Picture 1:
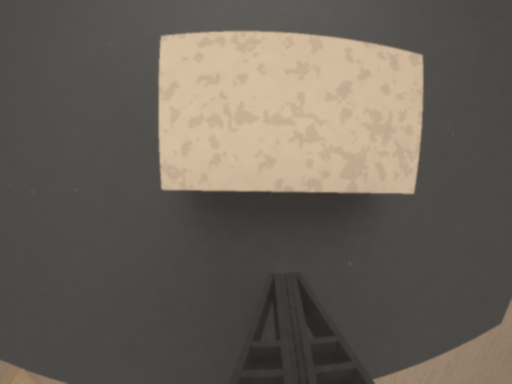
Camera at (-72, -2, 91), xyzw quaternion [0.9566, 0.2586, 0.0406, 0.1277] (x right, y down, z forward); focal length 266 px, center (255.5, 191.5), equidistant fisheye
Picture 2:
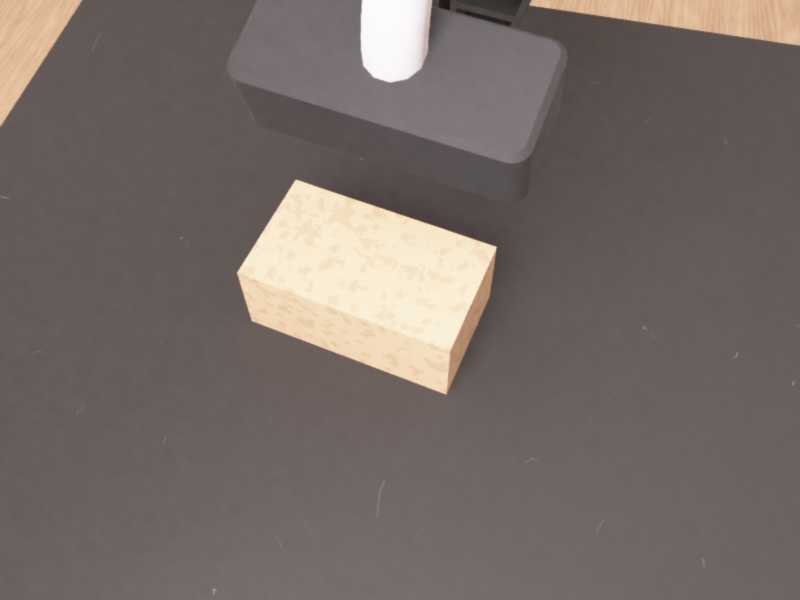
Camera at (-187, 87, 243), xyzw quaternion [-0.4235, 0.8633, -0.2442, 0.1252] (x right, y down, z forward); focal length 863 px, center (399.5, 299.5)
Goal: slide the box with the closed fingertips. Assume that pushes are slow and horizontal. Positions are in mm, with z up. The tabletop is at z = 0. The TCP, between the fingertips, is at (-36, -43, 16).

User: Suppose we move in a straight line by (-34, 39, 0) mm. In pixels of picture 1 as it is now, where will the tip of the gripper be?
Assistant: (257, 131)

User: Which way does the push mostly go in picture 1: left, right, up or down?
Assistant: up

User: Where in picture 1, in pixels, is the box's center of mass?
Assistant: (292, 113)

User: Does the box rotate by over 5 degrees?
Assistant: Yes

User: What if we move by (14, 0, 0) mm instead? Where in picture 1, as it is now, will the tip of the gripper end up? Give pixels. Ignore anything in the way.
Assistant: (316, 300)
